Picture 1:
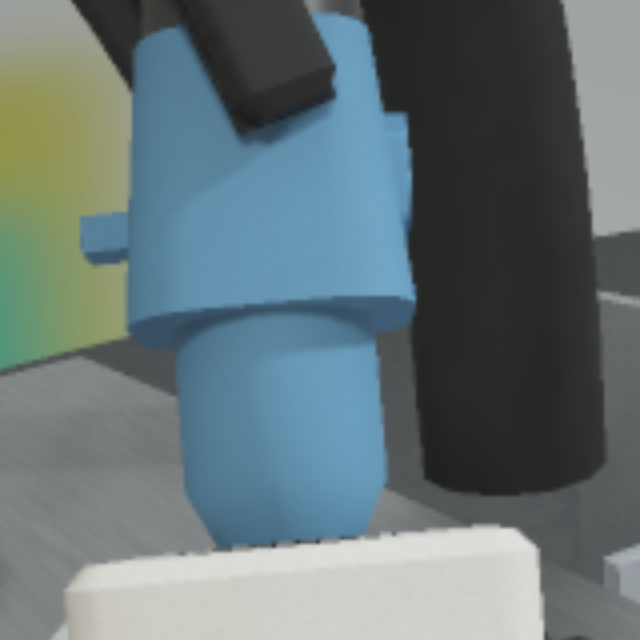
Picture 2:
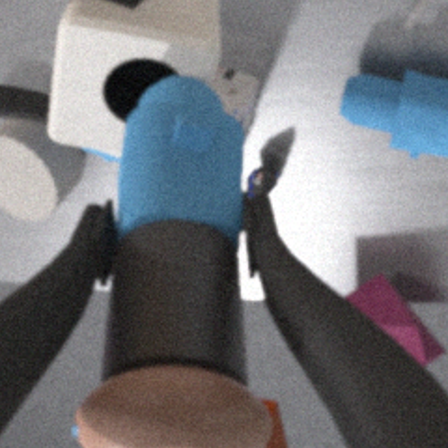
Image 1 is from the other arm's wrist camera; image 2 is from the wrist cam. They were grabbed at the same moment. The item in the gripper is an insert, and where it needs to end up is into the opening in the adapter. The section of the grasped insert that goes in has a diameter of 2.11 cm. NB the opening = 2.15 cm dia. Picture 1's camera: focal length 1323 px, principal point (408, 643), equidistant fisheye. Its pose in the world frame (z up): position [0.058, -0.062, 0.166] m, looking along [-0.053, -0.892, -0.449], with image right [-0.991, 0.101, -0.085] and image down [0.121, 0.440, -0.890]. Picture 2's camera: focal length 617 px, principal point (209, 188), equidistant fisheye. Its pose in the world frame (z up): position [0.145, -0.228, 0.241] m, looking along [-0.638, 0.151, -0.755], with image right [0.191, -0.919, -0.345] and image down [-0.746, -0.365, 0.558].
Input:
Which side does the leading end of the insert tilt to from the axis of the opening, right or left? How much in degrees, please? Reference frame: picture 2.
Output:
left, 1°
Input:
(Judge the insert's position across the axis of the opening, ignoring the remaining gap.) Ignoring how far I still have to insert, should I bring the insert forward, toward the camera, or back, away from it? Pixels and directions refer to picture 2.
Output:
I should bring it forward.
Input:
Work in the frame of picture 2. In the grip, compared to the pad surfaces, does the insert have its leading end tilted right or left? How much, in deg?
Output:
0°
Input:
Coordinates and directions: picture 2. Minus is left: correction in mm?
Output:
-9.5 mm
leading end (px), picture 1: (291, 541)
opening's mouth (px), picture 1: (286, 544)
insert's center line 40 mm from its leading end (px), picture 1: (261, 168)
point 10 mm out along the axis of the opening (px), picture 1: (277, 442)
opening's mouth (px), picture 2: (144, 94)
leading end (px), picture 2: (181, 100)
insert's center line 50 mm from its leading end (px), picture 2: (177, 250)
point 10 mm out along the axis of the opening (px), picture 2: (141, 117)
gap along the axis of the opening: 0.2 mm
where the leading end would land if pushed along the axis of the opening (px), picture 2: (181, 100)
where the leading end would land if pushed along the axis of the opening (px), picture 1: (291, 543)
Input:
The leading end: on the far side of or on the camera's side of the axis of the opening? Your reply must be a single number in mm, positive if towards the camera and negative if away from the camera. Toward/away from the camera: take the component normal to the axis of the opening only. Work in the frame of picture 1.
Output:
-9.5
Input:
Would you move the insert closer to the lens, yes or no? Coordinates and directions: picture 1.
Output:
Yes
